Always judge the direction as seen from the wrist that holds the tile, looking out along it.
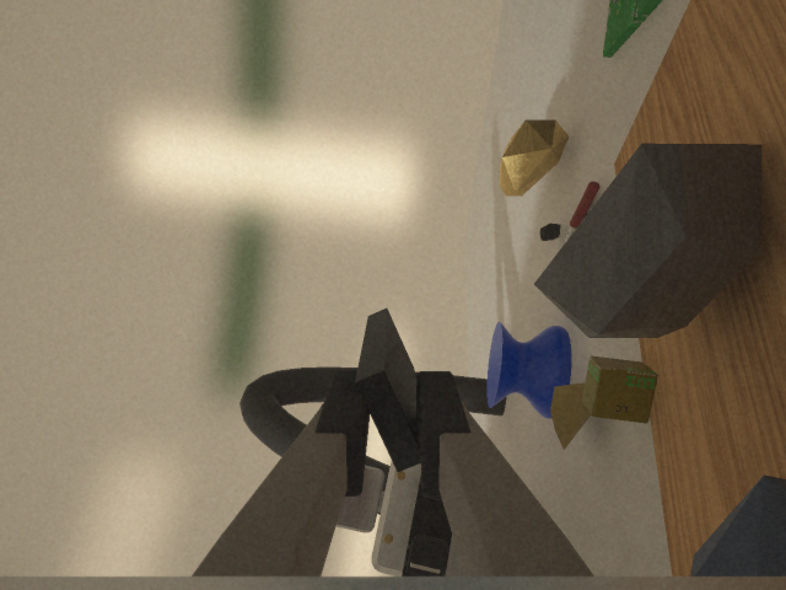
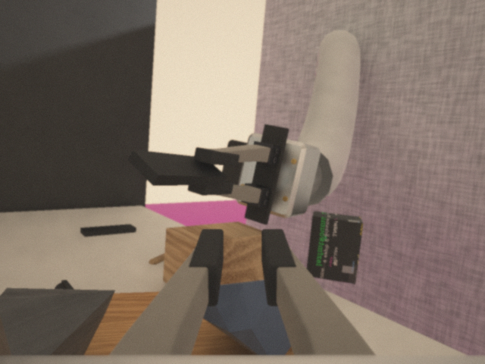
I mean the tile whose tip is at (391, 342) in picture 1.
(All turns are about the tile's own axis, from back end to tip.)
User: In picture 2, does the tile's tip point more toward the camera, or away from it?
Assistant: Toward

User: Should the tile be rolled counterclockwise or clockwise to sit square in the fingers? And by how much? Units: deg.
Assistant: Clockwise, 23.7°
